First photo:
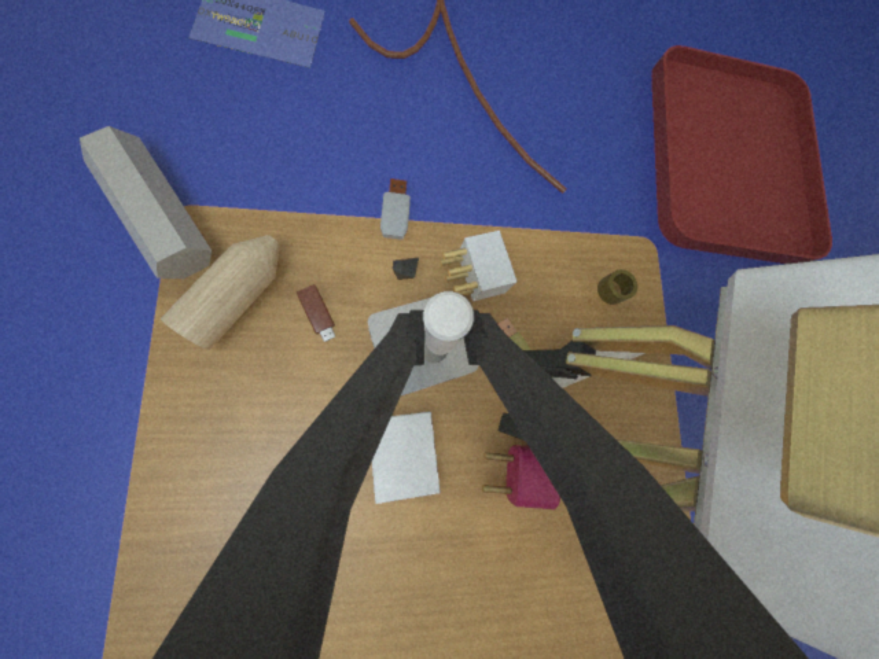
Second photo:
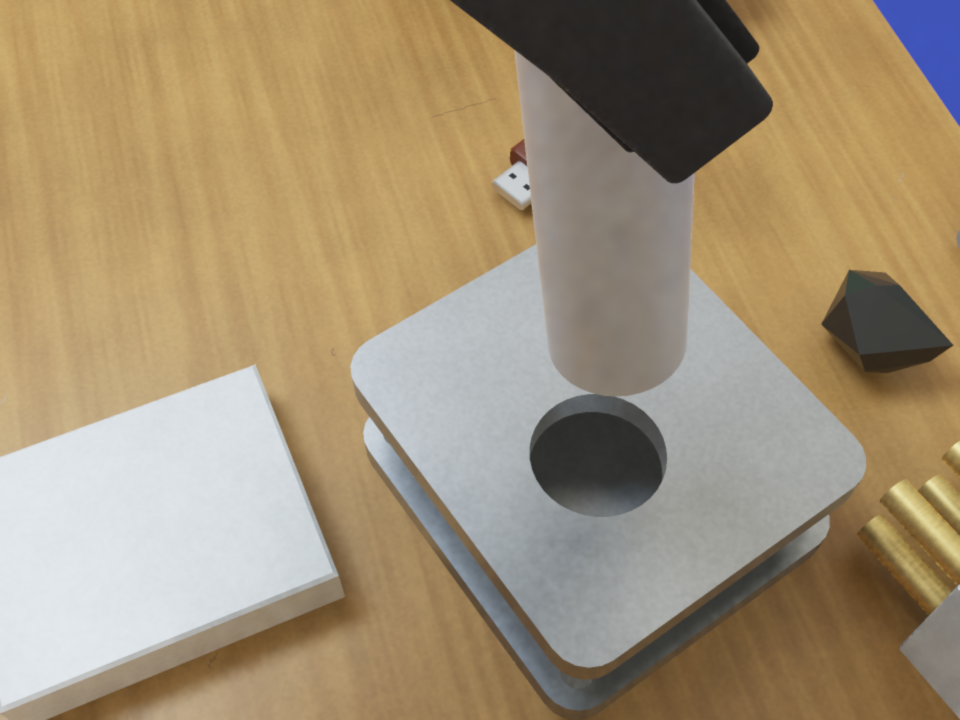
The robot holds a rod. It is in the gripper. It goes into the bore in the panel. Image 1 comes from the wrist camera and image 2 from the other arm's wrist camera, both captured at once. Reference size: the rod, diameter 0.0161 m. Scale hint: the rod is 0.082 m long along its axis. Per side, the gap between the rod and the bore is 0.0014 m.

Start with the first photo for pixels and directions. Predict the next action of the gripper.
Tilt the rod's top 7 deg right and 4 deg toward the top of the picture, pivoting on its leading end. Then guide it straight in.
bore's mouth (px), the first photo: [433, 347]
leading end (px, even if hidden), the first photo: [440, 339]
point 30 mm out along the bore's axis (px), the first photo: [441, 339]
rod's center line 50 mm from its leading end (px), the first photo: [444, 328]
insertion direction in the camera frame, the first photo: [-0.15, 0.20, 0.97]
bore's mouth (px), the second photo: [598, 453]
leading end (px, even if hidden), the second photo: [617, 346]
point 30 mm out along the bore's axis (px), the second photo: [618, 334]
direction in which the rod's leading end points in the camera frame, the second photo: [0.11, 0.59, 0.80]
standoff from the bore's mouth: 27.3 mm
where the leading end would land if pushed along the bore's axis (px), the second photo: [598, 453]
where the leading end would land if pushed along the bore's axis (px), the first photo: [433, 347]
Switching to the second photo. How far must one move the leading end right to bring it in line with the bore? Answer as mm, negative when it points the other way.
0.0
